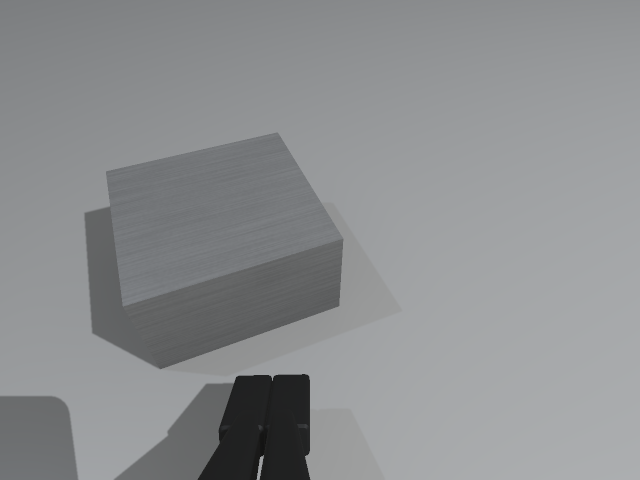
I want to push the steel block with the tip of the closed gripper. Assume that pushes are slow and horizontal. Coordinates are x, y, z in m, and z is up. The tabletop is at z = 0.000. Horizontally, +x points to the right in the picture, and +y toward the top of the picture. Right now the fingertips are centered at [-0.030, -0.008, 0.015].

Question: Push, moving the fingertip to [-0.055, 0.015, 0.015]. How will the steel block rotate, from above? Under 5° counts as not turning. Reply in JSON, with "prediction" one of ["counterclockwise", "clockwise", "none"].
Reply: {"prediction": "clockwise"}
